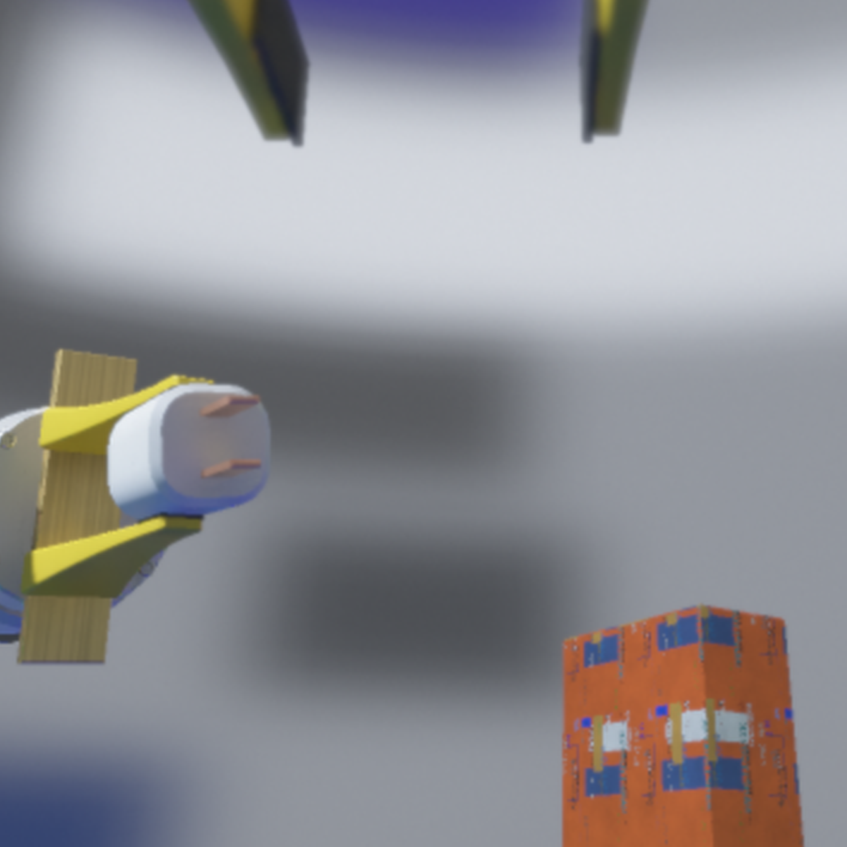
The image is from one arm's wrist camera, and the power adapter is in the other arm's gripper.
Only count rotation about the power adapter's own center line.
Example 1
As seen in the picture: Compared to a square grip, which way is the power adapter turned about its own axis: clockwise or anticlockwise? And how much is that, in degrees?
5.9 degrees anticlockwise

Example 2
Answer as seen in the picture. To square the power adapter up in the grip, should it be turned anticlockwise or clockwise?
clockwise

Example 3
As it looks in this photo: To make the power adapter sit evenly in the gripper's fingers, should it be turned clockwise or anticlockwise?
clockwise
